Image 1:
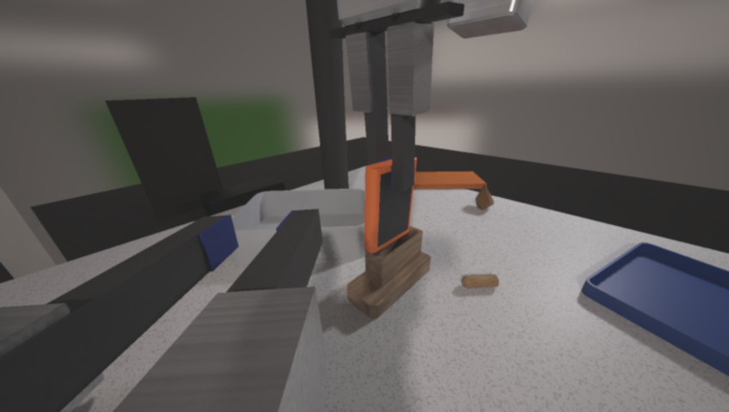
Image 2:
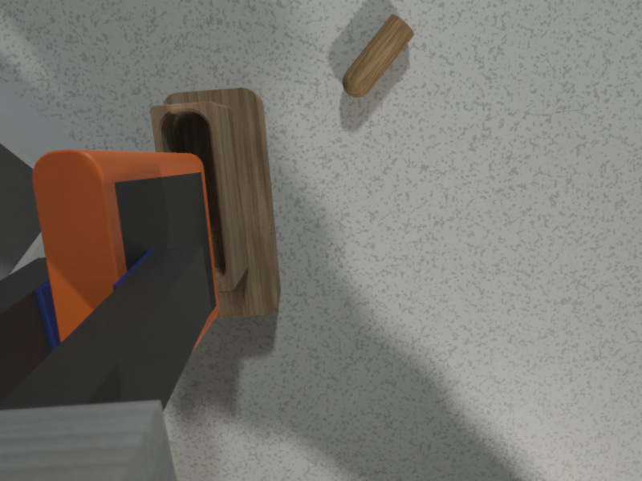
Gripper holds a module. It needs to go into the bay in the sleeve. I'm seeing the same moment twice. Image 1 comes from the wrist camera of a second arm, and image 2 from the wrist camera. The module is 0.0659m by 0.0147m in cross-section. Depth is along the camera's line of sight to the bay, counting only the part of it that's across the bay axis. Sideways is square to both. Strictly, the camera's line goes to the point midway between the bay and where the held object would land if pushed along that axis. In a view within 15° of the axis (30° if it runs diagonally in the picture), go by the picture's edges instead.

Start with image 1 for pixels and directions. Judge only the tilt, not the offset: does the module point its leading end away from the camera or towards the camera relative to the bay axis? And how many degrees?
1° towards

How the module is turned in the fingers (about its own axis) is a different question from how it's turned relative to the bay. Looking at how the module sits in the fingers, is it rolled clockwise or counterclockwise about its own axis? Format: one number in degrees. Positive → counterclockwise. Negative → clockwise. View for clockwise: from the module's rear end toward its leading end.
0

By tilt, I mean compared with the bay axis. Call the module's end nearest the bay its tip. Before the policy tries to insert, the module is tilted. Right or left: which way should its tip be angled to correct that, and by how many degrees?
Right, 2 degrees

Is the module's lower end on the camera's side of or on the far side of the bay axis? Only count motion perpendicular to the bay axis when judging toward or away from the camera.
Camera's side

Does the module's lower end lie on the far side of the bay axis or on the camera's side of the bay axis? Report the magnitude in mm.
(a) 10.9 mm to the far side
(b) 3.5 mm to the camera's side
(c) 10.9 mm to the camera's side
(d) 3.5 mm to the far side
c

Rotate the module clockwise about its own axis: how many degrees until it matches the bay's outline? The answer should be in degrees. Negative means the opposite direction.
0
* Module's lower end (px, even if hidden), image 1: [388, 239]
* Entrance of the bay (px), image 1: [395, 240]
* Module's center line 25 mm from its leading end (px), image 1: [389, 218]
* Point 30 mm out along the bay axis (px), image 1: [396, 216]
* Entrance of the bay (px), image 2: [193, 202]
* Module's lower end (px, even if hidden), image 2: [193, 239]
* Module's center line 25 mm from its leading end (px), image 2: [173, 252]
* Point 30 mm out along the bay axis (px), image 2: [168, 213]
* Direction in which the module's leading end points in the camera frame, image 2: [0.00, -0.17, 0.99]
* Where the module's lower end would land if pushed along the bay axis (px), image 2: [198, 235]
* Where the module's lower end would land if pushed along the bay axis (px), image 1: [387, 245]
